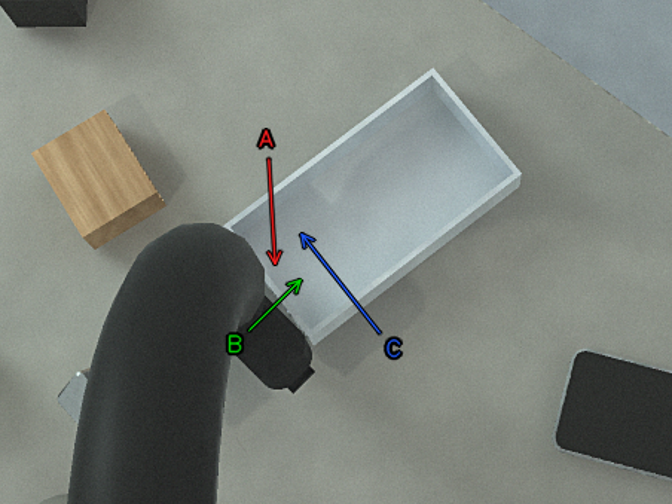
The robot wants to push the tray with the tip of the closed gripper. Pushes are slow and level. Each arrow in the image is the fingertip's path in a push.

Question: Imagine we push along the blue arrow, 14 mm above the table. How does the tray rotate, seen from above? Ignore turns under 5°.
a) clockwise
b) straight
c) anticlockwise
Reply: a
